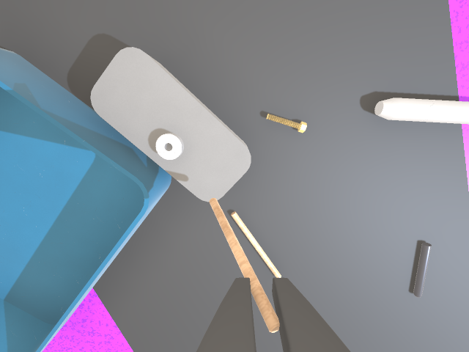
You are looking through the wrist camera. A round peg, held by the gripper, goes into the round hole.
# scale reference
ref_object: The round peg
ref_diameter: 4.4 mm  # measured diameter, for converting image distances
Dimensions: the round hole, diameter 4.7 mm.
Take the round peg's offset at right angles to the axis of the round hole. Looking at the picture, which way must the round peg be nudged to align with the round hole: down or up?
Up
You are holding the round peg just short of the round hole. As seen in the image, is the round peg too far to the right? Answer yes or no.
Yes
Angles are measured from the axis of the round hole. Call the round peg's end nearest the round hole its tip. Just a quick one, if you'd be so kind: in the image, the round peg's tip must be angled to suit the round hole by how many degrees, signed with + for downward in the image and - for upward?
+16°
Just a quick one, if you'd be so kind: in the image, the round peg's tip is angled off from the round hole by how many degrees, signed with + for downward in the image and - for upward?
-16°
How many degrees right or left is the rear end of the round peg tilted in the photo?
21° right.
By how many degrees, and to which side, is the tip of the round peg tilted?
21° to the left
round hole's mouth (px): [168, 147]
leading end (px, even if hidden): [212, 200]
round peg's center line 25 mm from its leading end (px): [227, 230]
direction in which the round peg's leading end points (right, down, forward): [-0.36, -0.49, 0.79]
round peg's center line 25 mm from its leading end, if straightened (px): [207, 220]
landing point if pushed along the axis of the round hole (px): [214, 193]
